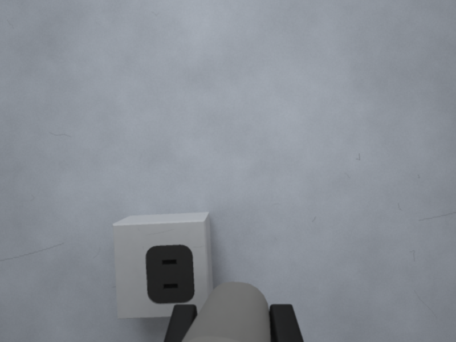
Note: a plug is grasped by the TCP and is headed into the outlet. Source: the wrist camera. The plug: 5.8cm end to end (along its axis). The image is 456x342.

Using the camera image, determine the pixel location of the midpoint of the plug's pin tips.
(241, 295)

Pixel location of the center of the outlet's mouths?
(170, 274)

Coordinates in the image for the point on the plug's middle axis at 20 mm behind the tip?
(236, 316)

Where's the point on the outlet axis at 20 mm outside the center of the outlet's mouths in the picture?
(157, 295)

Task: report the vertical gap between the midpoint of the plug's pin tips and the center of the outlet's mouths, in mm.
11 mm

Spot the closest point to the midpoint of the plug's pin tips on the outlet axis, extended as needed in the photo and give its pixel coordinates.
(163, 285)

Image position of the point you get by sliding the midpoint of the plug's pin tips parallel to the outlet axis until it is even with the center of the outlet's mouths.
(240, 283)

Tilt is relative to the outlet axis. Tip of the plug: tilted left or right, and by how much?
Right by 10°

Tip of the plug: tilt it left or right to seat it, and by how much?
Left by 10°

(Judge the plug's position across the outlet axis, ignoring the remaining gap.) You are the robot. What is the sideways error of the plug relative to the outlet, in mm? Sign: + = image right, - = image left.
+37 mm

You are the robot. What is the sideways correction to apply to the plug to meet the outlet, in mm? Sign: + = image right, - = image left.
-37 mm

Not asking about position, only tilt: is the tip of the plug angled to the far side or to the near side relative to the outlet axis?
Far side

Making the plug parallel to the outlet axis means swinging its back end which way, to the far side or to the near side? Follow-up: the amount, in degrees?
Far side, 6 degrees
